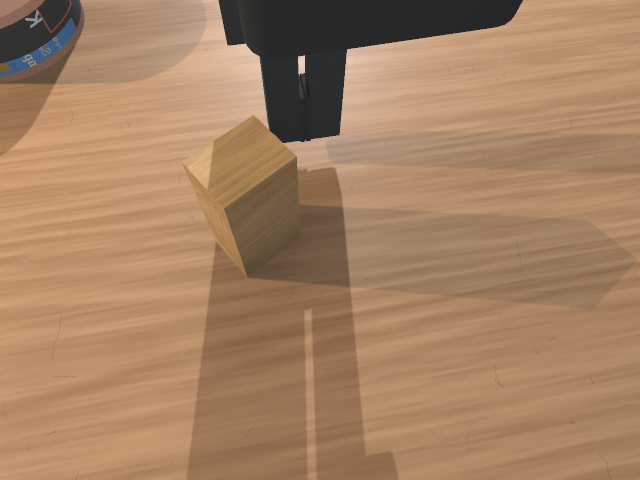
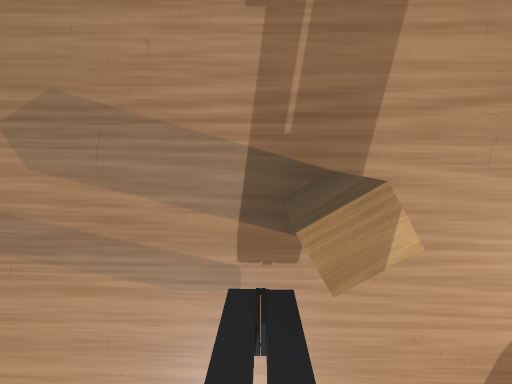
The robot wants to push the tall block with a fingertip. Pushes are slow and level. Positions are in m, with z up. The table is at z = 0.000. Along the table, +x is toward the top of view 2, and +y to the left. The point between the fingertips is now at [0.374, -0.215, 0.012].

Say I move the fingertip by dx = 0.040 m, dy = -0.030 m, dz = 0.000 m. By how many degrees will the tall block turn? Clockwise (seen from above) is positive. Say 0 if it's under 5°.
-23

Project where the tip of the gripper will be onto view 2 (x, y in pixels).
[322, 223]

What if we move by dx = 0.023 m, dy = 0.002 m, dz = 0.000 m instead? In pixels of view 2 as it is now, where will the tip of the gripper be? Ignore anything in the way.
[256, 258]

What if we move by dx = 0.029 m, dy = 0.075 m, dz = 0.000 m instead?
[111, 245]

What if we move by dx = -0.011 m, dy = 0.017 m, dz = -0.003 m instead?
[227, 317]

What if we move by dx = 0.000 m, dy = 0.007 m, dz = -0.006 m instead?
[248, 295]
